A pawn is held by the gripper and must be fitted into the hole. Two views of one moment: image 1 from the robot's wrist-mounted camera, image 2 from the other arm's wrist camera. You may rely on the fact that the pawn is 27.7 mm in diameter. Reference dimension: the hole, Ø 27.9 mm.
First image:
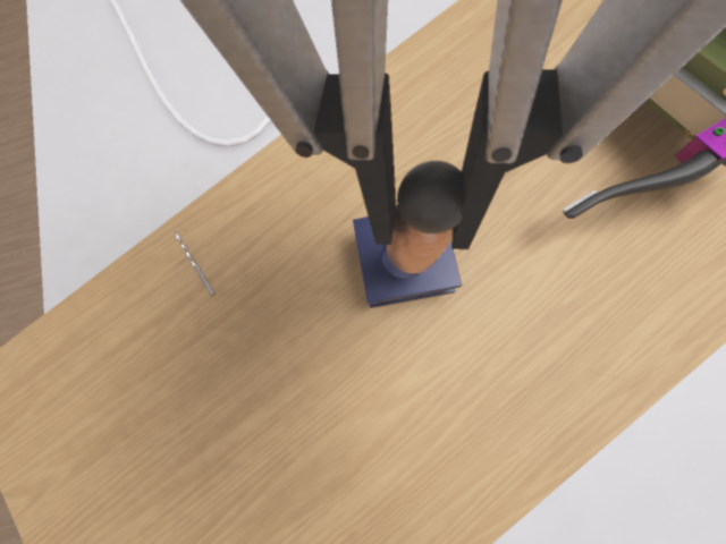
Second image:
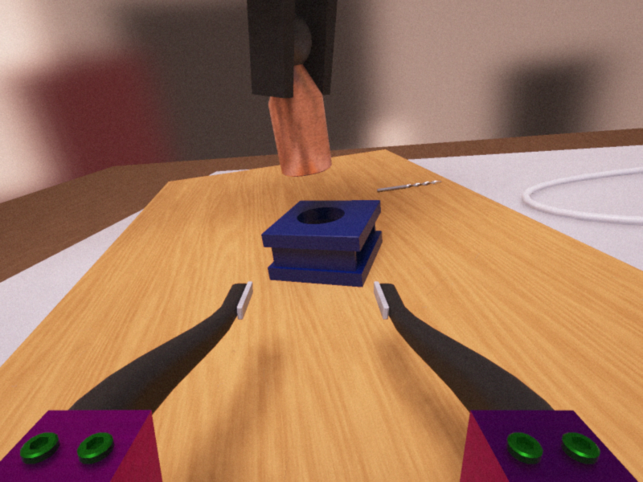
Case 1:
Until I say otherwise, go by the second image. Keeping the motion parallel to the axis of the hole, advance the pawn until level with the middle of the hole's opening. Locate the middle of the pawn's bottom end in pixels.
[312, 216]
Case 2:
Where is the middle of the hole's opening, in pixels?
[320, 215]
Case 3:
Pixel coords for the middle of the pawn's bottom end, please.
[306, 168]
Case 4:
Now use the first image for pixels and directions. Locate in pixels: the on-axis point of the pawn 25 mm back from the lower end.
[419, 232]
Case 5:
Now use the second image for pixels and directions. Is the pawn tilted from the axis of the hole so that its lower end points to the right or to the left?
right
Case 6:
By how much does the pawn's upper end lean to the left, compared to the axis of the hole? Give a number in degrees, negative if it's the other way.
2
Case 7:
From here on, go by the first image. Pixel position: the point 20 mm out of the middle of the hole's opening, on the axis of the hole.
[406, 245]
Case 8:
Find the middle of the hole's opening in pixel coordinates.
[405, 255]
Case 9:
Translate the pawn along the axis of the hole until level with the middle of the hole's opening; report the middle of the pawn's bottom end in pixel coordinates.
[410, 260]
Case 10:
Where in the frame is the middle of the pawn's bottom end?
[413, 247]
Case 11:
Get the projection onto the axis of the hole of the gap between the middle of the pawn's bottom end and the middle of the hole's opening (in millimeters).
27.8
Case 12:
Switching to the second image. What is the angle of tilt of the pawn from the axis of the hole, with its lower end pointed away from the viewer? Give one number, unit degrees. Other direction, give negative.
2
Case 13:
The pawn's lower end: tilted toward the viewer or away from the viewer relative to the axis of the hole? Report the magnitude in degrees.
2° away
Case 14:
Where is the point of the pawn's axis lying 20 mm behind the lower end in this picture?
[300, 131]
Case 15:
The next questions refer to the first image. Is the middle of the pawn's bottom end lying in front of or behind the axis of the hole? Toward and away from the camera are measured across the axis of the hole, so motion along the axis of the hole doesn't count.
in front
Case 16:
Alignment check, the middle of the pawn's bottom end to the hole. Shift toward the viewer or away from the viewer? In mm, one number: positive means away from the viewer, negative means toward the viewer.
2.8
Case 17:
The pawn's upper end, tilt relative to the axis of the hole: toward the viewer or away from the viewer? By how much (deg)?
0°
